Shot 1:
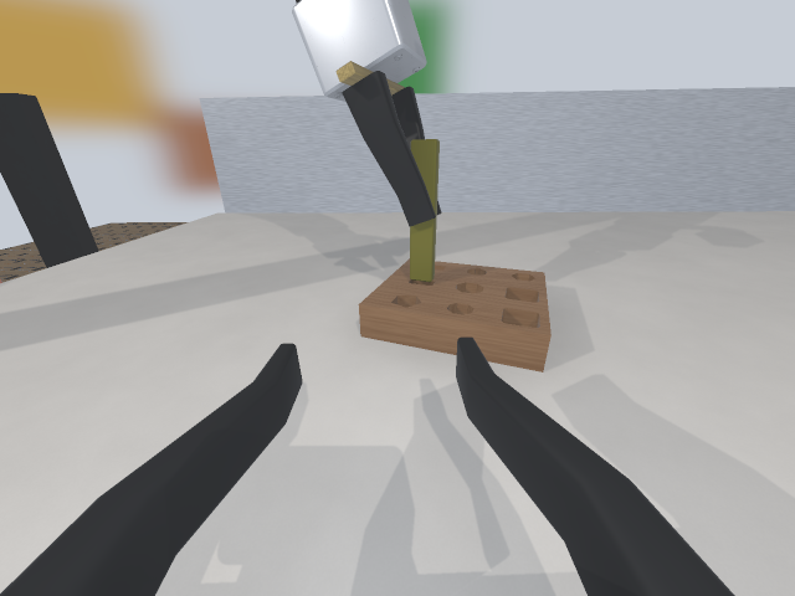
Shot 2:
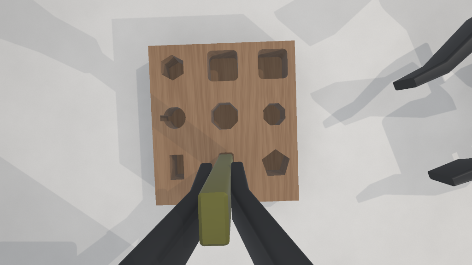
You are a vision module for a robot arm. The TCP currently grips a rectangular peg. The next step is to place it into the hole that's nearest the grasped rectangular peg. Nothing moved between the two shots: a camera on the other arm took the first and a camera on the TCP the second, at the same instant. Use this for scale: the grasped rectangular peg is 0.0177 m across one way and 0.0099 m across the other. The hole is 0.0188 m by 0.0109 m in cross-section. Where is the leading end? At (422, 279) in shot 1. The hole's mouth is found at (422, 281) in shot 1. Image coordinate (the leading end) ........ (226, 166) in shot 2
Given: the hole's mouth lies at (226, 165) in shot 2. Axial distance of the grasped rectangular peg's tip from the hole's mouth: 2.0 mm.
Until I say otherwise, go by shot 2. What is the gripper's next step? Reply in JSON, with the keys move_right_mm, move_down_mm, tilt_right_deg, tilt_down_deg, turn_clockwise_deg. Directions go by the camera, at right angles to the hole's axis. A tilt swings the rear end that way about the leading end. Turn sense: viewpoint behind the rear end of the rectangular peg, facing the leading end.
{"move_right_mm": 0.0, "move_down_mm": 0.0, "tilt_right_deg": 0, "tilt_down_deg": 0, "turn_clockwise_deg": 0}

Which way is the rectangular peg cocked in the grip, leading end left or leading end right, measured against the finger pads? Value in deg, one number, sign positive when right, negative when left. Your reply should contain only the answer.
0
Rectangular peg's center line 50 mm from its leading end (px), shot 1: (423, 214)
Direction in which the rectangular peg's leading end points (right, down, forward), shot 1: [0.01, 0.91, 0.42]
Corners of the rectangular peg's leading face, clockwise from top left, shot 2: (220, 155), (230, 155), (231, 176), (221, 176)
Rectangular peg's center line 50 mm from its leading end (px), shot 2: (222, 183)
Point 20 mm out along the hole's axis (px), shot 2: (225, 170)
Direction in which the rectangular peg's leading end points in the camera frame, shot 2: [0.00, -0.04, 1.00]
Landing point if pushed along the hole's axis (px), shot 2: (226, 165)
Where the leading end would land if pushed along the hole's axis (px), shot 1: (422, 281)
